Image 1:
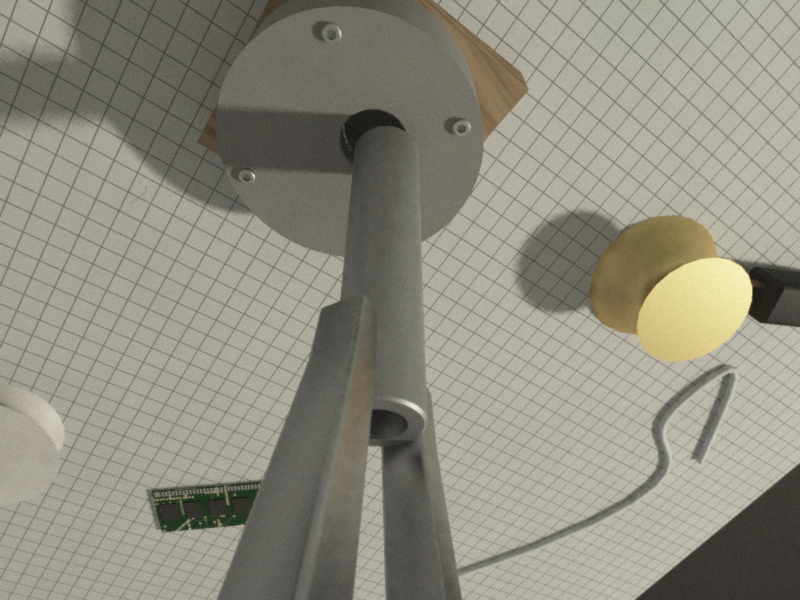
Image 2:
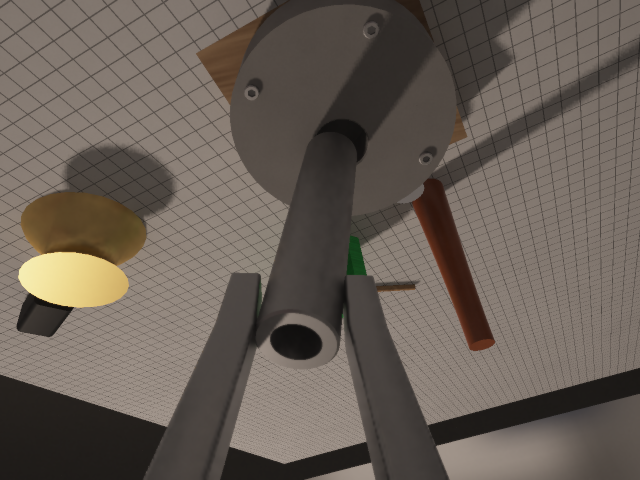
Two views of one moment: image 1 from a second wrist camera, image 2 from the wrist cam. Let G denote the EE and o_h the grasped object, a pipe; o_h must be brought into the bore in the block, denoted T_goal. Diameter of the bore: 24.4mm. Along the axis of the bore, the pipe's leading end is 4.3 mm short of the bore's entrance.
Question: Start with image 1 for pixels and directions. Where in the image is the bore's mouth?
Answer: (373, 142)
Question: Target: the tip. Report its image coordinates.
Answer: (386, 154)
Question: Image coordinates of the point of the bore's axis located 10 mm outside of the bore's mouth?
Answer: (371, 154)
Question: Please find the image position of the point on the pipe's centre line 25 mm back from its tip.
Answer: (385, 196)
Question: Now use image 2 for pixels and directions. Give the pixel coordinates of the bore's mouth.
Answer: (341, 145)
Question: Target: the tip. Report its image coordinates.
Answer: (331, 156)
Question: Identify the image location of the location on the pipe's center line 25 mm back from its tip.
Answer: (325, 183)
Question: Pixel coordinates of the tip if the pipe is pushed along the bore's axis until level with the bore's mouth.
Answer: (330, 151)
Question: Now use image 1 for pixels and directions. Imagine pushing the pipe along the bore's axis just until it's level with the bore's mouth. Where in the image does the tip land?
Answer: (386, 149)
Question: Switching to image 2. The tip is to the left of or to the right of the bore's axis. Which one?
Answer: left
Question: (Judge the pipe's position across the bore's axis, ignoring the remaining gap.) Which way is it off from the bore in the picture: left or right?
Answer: Left
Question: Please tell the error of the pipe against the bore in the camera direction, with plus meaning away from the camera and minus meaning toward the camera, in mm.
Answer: +3 mm
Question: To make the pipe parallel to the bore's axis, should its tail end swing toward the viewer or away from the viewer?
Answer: away
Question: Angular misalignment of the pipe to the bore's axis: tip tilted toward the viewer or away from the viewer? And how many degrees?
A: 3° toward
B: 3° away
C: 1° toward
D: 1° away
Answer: B
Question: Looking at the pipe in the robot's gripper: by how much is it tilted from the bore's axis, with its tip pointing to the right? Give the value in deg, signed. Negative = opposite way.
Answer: 6
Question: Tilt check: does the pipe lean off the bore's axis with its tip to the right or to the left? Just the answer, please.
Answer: right
